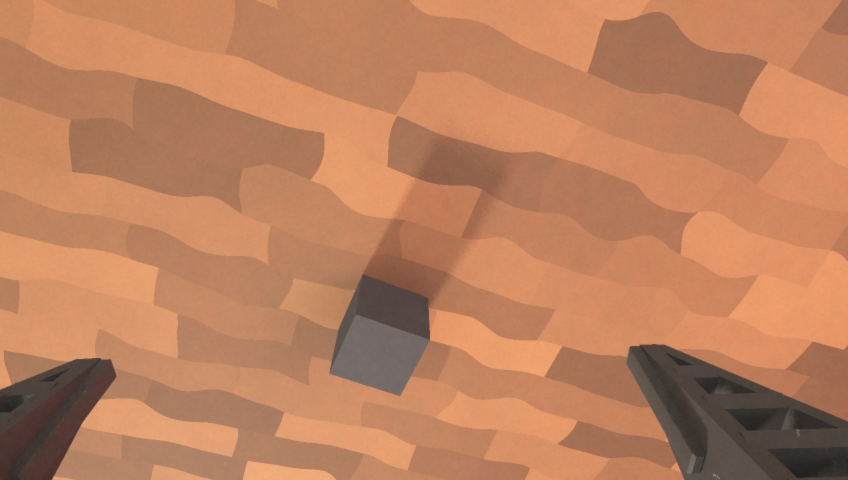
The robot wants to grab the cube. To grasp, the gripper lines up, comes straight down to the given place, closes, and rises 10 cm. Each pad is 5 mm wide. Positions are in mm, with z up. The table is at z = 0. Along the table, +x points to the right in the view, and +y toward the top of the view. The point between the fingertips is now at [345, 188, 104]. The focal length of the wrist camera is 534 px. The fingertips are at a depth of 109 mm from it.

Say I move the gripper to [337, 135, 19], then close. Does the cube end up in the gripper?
Yes.

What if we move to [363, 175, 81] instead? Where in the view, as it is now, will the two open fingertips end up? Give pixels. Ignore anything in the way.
[248, 347] and [659, 336]

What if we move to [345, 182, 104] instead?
[122, 391] and [621, 378]

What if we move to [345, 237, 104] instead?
[39, 128] and [676, 114]
